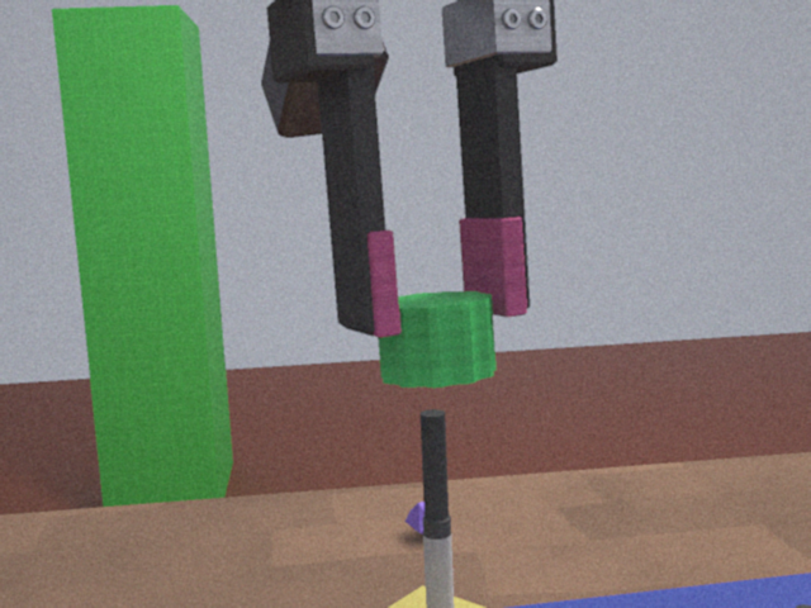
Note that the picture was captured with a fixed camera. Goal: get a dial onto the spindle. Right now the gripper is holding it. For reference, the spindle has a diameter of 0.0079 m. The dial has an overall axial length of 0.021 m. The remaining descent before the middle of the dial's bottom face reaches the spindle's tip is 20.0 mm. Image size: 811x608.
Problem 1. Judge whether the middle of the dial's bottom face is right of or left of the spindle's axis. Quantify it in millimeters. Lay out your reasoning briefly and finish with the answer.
Lower end at (438, 374), spindle at (432, 413)
Gap along the axis ≈ 20.0 mm
Pushed straight on, it lands at (440, 444)
Its miss has a component of 7.1 px right
Scale that way ≈ 3.39 px/mm
Offset = 7.1 / 3.39 = 2.1 mm
Answer: right, 2.1 mm

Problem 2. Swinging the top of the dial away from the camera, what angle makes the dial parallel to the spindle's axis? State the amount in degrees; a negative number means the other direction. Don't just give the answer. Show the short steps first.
Lower end at (438, 374)
20 mm back along its center line: (433, 302)
If it were straight, that would be at (435, 303)
The difference has a component of 0.5 px away from the camera
At about 0.64 px/mm, that's 0.5 / 0.64 = 0.8 mm
Its top leans asin(0.8 / 20) = 2° that way, so its lower end points toward the camera
Answer: -2

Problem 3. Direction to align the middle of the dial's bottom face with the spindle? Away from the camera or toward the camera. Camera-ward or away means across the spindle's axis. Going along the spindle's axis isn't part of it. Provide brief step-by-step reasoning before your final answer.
Lower end at (438, 374), spindle at (432, 413)
Gap along the axis ≈ 20.0 mm
Pushed straight on, it lands at (440, 444)
Its miss has a component of 31.4 px toward the camera
Scale that way ≈ 1.03 px/mm
Offset = 31.4 / 1.03 = 30.5 mm
Answer: away

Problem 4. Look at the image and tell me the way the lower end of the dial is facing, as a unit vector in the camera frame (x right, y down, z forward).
[0.07, 0.99, 0.13]

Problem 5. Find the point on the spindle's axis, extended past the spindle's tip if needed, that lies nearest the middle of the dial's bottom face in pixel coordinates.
(430, 350)
